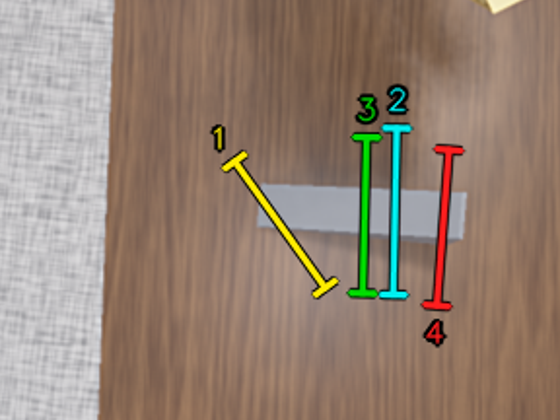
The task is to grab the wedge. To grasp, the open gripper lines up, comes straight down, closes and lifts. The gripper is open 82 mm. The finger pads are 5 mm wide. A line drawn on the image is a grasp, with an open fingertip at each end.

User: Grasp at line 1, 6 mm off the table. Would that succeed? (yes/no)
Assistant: no
